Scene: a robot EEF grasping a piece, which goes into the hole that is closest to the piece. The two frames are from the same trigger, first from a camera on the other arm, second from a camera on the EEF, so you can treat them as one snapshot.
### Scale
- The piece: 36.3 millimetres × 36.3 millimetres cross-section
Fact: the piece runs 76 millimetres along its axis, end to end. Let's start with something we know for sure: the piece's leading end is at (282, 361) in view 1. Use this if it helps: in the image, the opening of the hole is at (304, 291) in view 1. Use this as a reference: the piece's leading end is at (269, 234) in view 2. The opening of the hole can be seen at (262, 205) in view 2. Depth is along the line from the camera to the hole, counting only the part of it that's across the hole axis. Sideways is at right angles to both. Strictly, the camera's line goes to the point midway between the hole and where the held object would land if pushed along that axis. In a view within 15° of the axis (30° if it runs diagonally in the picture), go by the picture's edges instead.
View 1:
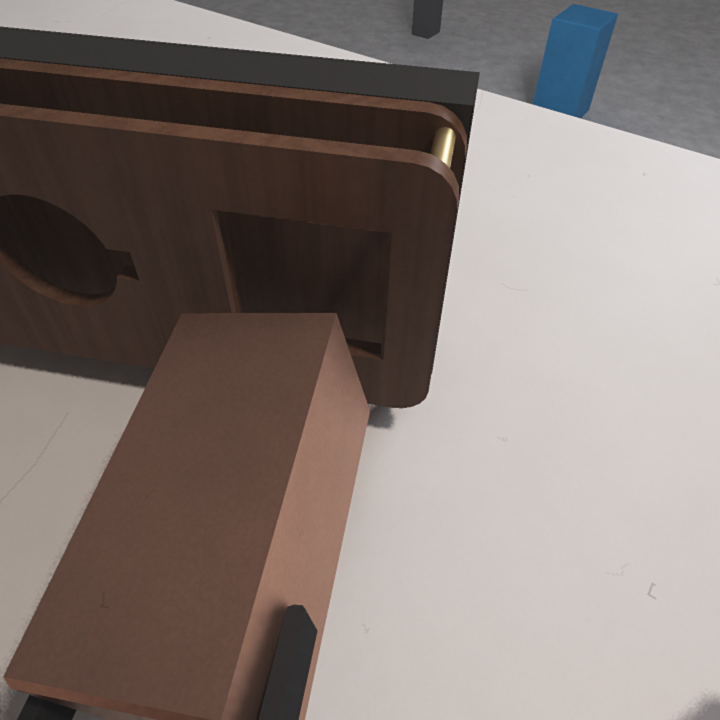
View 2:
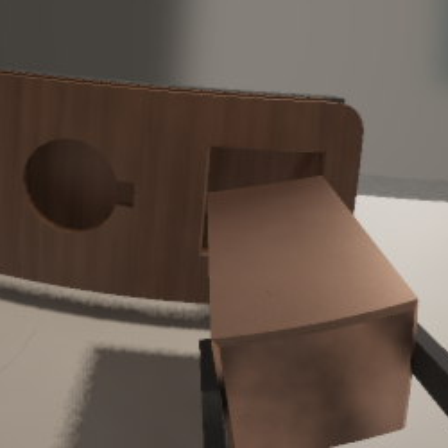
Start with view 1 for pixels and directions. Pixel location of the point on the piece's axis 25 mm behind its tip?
(252, 453)
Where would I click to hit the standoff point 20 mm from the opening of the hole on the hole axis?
(283, 346)
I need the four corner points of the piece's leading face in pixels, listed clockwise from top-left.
(190, 313), (333, 312), (365, 404), (243, 399)
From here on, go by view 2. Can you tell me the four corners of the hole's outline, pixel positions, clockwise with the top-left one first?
(210, 147), (323, 153), (310, 257), (201, 253)
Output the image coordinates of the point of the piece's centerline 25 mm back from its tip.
(281, 271)
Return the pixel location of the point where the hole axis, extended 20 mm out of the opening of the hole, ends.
(269, 222)
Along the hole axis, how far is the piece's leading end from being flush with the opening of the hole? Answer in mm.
21.6 mm
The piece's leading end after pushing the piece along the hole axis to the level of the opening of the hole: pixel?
(261, 214)
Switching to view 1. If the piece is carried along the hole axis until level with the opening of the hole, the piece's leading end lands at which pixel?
(305, 301)
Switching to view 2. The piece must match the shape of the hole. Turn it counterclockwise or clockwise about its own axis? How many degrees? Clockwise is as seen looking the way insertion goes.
12° clockwise
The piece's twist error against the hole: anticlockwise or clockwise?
The twist error is anticlockwise.
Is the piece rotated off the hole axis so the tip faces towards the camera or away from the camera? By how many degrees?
5° towards
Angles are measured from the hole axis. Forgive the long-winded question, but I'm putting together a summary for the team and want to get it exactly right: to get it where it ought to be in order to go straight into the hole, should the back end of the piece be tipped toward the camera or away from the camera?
Toward
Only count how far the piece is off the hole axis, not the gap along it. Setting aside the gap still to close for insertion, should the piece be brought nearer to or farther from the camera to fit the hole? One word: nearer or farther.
nearer
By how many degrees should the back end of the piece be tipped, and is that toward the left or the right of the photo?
2°, toward the right.
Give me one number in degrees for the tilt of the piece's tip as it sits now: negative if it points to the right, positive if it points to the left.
-2°
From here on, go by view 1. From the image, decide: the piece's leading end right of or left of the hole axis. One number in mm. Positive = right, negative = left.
1.2
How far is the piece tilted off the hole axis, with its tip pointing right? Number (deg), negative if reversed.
-2
